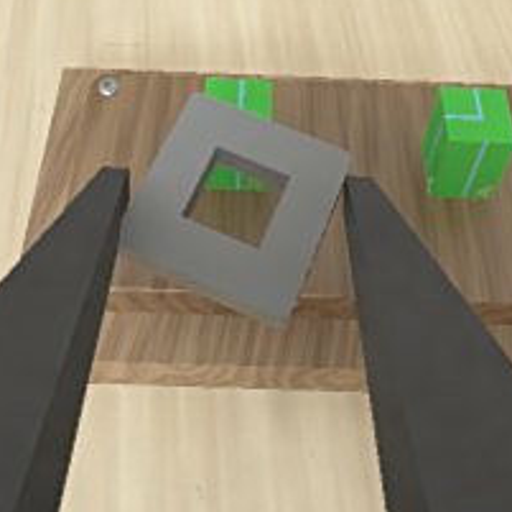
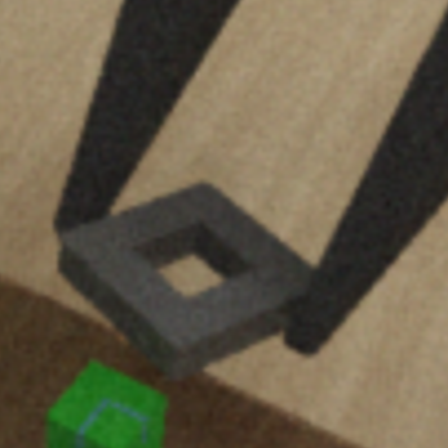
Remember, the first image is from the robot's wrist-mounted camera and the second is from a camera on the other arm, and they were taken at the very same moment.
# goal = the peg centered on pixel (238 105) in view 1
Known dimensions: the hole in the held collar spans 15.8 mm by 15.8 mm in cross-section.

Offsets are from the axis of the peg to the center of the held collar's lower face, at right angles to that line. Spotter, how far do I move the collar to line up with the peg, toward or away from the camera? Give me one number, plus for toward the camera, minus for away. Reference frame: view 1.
-28.3 mm
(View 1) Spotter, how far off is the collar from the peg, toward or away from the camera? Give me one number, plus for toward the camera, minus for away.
+28.3 mm
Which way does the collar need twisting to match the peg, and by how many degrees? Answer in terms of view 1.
Counterclockwise, 22°
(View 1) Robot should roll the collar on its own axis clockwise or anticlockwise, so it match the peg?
anticlockwise
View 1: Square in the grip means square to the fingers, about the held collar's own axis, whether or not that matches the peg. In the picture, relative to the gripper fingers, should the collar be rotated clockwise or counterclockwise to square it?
It should be rotated counterclockwise.
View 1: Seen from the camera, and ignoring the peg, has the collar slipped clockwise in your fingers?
Yes
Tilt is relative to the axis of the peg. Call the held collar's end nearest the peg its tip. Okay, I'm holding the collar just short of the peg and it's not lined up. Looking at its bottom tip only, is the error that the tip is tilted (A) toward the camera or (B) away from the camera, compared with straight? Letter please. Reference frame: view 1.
B
